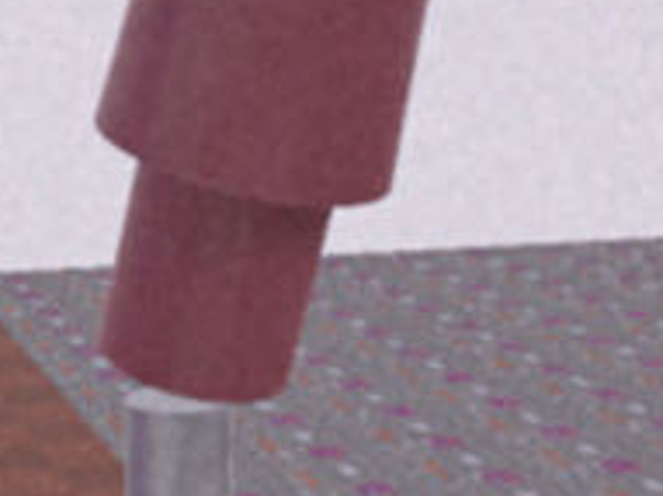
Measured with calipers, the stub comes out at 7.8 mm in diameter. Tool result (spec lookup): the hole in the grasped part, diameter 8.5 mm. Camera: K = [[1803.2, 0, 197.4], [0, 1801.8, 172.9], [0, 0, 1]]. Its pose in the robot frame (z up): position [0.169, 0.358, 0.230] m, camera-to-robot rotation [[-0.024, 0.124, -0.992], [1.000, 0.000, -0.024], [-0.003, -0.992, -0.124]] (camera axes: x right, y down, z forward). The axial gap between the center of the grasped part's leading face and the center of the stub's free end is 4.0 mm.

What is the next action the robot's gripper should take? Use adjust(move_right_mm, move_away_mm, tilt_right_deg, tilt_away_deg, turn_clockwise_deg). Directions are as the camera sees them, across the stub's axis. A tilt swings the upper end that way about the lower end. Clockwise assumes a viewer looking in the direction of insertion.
adjust(-1.0, 4.9, -13, 11, 0)
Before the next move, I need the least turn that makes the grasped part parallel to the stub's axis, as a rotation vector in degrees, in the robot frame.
[13, -10, 0]
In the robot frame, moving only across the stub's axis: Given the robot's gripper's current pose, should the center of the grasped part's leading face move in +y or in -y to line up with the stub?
-y
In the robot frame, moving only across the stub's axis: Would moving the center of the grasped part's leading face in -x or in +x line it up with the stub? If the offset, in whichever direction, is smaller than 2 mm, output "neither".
-x
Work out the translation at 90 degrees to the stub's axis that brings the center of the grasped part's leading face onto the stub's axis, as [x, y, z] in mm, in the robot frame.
[-4.8, -1.2, 0.0]
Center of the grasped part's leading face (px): (192, 360)
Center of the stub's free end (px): (178, 399)
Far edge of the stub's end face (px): (178, 386)
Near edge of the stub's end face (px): (178, 412)
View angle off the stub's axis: 76 degrees
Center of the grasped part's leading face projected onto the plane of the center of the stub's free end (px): (192, 416)
